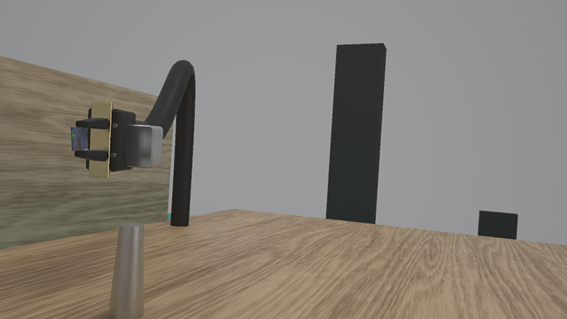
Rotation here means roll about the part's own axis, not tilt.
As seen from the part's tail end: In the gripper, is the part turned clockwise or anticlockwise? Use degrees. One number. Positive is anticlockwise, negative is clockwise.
-6
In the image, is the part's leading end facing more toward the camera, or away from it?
Toward
